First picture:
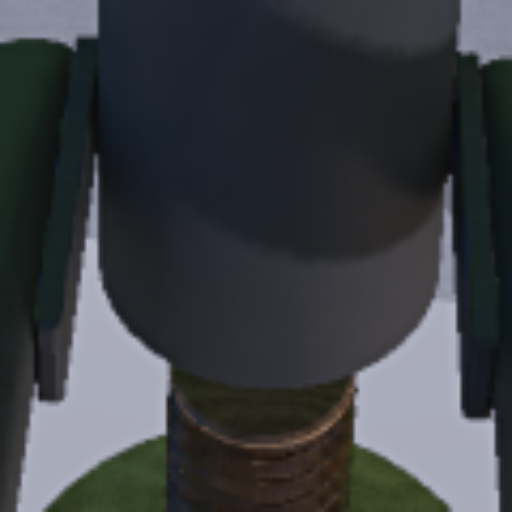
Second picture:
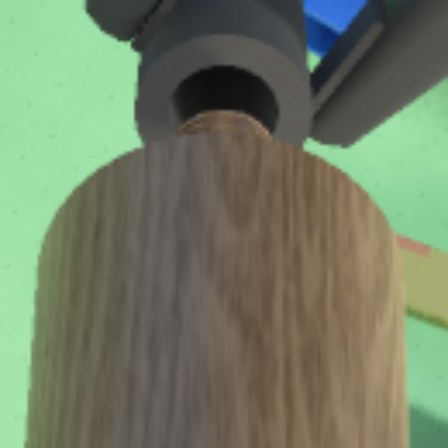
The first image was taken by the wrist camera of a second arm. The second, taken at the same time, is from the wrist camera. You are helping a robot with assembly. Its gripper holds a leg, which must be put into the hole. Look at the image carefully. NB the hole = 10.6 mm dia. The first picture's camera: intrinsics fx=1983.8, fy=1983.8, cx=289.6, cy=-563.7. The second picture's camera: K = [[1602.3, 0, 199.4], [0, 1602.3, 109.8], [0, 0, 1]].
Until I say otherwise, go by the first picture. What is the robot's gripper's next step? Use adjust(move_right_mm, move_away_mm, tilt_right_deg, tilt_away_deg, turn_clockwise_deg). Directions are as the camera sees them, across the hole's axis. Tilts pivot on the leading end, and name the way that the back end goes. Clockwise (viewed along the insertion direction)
adjust(0.1, 0.0, 0, 0, 0)
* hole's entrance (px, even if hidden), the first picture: (269, 250)
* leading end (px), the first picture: (262, 361)
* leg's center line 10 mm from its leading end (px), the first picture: (256, 503)
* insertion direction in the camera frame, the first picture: [0.03, -0.93, -0.36]
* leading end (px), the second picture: (222, 153)
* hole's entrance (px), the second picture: (223, 113)
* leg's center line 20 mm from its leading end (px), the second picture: (219, 284)
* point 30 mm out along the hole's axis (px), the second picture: (222, 305)
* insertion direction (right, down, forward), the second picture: [0.02, -0.50, 0.86]
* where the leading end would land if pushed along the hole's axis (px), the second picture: (222, 112)
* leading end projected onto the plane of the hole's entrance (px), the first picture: (267, 251)
